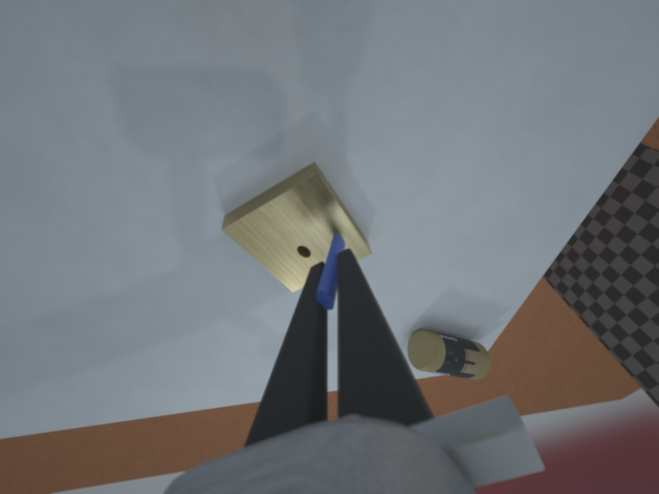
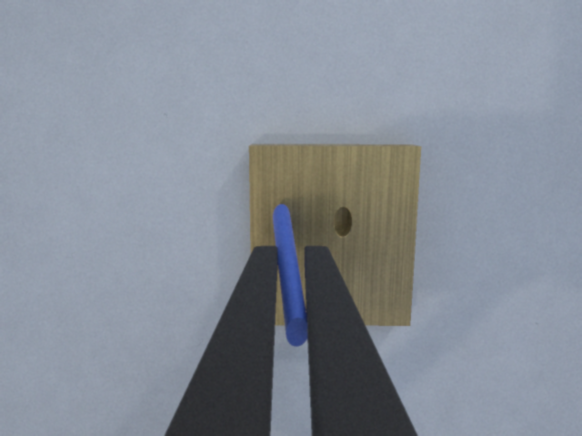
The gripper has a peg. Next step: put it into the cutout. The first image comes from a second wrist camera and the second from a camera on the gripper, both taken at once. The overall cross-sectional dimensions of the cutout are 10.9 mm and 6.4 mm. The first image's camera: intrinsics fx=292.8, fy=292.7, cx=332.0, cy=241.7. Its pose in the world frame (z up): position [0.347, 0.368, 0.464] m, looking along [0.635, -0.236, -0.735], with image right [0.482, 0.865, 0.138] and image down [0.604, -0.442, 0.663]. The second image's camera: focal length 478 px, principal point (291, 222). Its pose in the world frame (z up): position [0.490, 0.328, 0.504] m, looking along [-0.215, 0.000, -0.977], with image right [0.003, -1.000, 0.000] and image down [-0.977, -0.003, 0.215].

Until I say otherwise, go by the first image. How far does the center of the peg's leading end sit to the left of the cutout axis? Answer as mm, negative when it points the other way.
-21.2
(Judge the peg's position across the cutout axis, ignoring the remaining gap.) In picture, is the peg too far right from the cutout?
Yes
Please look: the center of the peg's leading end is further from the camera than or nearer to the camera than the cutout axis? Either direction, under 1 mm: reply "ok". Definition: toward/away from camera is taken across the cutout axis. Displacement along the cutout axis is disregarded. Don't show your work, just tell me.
nearer
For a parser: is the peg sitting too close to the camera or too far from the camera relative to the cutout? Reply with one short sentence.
It is too close to the camera.
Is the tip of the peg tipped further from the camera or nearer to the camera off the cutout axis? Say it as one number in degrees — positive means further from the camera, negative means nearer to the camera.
+17
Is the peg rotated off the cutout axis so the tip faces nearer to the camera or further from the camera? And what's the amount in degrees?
further, 17°
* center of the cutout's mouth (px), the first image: (304, 251)
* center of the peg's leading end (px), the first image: (339, 241)
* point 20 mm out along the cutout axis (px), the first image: (306, 277)
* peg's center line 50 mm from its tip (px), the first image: (326, 293)
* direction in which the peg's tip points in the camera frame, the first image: [0.12, -0.44, 0.89]
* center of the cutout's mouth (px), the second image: (343, 222)
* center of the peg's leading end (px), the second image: (281, 217)
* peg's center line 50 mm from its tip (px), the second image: (295, 319)
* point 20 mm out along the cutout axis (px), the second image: (349, 235)
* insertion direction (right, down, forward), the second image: [0.00, -0.21, 0.98]
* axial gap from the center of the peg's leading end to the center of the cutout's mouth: 3.2 mm
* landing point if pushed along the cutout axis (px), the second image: (281, 215)
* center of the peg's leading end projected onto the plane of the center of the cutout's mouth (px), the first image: (338, 237)
